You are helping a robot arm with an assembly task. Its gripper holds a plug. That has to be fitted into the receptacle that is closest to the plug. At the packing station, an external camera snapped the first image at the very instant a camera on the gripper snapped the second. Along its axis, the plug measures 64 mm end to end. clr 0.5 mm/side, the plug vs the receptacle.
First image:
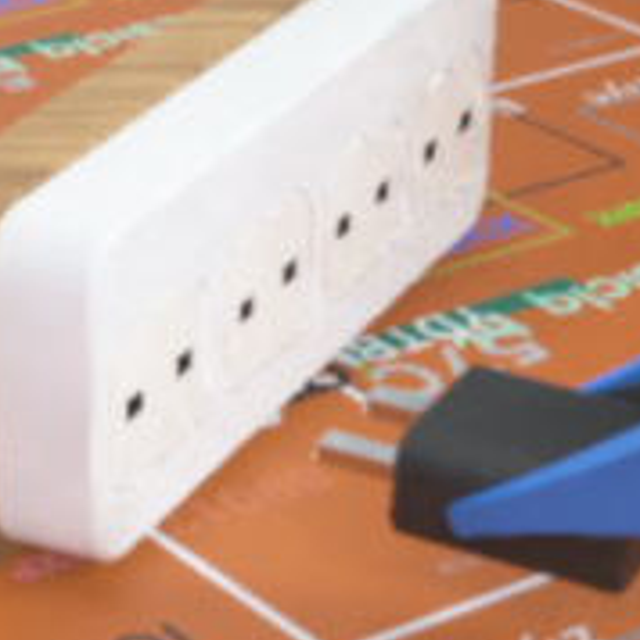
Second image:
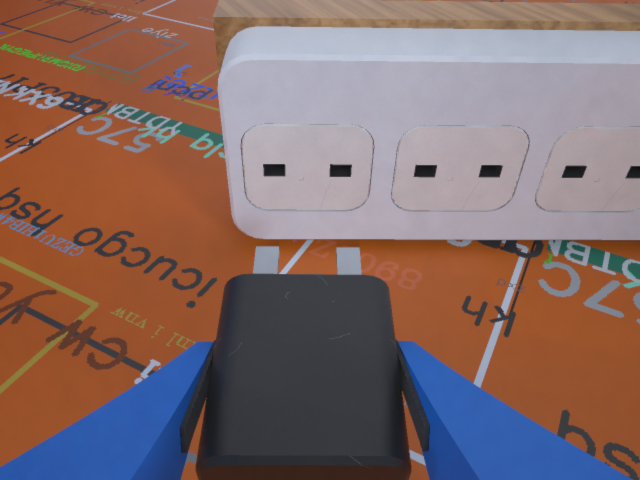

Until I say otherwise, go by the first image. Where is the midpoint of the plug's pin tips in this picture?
(345, 421)
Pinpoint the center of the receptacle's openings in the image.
(160, 383)
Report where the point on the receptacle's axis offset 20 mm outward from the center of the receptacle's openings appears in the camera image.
(251, 403)
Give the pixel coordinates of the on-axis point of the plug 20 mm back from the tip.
(441, 448)
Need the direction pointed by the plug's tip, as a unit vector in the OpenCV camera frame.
[-0.89, -0.28, 0.35]
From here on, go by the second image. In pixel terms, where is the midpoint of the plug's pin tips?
(307, 250)
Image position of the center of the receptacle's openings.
(307, 170)
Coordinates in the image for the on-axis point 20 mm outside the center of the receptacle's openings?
(307, 207)
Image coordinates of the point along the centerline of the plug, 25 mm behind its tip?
(306, 323)
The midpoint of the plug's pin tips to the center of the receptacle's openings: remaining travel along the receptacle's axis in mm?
40 mm
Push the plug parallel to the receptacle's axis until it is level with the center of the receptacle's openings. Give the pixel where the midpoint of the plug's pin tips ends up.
(307, 169)
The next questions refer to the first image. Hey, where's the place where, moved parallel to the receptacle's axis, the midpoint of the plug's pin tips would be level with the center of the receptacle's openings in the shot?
(160, 382)
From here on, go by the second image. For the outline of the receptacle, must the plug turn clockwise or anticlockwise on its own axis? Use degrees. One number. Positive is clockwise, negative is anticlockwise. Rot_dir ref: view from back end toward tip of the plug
0
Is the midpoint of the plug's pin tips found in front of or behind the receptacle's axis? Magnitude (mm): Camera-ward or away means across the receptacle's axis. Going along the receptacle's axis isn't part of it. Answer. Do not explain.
0 mm
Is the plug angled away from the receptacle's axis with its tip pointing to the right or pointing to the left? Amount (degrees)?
1° right
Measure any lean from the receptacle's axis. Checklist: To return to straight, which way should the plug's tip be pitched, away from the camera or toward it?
The tip should be pitched 3° away from the camera.
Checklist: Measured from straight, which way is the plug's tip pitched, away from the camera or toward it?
The tip is pitched 3° toward the camera.
